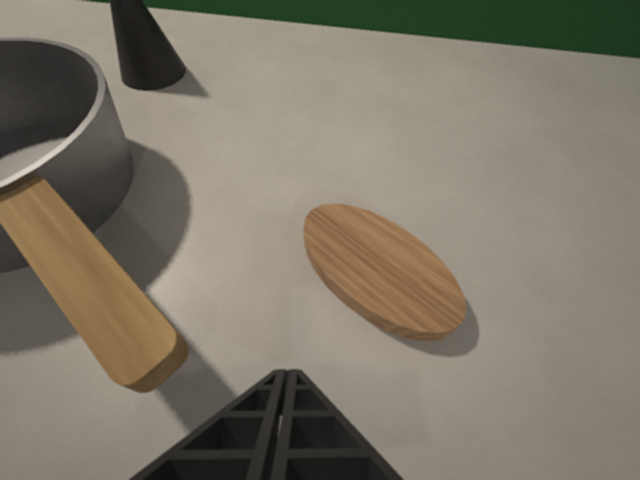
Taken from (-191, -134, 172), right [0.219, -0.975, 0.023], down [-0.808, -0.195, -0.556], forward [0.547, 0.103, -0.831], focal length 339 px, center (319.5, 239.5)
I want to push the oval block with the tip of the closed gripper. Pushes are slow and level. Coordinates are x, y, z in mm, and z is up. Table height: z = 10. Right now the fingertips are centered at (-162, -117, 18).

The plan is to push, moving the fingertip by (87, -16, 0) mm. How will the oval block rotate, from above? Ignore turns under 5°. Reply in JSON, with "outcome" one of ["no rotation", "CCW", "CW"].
{"outcome": "CW"}
